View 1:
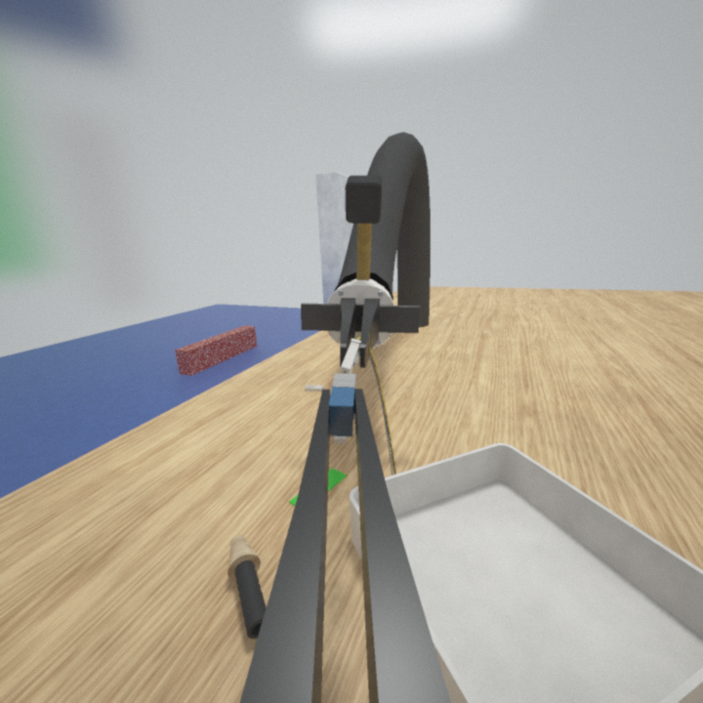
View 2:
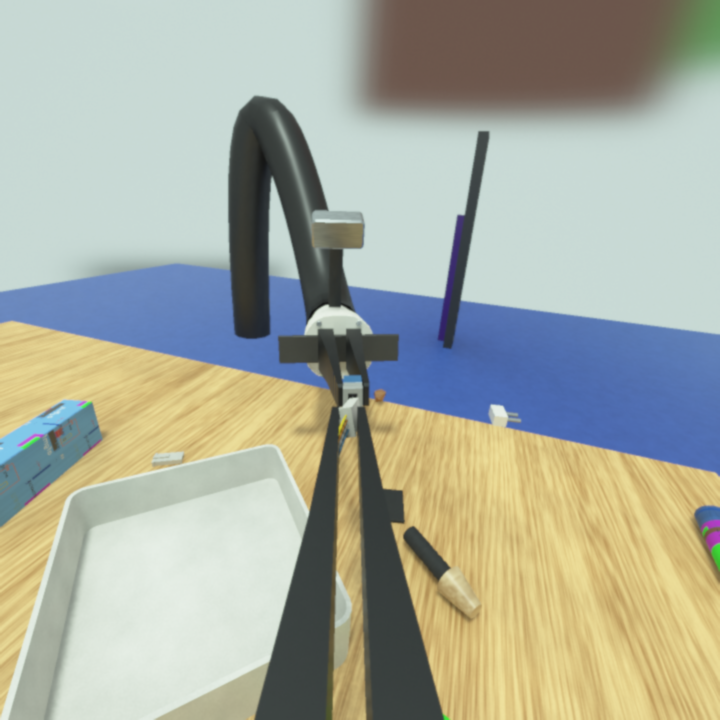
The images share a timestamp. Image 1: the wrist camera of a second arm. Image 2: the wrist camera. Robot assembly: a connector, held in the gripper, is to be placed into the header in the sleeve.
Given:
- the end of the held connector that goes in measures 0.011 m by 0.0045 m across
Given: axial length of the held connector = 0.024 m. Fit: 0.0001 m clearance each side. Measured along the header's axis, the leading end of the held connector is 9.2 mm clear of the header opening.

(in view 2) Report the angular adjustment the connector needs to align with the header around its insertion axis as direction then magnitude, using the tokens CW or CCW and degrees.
CW 10

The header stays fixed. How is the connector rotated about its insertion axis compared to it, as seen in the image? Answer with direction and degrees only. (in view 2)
counterclockwise 10 degrees

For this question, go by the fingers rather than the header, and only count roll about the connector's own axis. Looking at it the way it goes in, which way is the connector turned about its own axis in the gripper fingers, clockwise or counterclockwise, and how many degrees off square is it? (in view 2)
10° counterclockwise

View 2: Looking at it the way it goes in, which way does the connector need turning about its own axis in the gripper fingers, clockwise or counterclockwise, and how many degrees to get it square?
10° clockwise

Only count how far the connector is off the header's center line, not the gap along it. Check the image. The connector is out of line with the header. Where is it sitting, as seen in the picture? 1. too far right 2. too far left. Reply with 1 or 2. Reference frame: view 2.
1

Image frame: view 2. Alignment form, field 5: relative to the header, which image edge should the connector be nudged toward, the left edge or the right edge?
Left edge

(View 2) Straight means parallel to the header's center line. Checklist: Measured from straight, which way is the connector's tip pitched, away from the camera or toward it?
The tip is pitched 8° away from the camera.

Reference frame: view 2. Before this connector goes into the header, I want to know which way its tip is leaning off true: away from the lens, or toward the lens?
Away from the lens

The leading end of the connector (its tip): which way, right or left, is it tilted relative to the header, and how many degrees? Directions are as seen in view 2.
Right, 9°

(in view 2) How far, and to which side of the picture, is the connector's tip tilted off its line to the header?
9° to the right

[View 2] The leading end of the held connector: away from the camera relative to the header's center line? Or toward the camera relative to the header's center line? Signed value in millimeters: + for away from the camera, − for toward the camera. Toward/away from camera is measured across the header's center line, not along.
-1

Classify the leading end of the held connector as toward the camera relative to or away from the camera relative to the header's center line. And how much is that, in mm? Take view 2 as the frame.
toward, 1 mm
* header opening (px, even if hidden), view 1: (345, 388)
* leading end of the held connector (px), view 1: (343, 376)
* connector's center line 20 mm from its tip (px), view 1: (353, 352)
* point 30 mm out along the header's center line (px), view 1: (349, 357)
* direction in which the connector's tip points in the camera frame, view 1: [-0.22, 0.57, -0.79]
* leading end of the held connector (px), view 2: (355, 409)
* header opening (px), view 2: (352, 404)
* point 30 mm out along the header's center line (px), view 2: (353, 429)
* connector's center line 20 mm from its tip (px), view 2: (348, 420)
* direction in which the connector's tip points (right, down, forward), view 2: [0.14, -0.10, 0.99]
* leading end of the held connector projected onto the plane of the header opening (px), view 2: (355, 402)
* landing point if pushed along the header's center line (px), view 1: (342, 386)
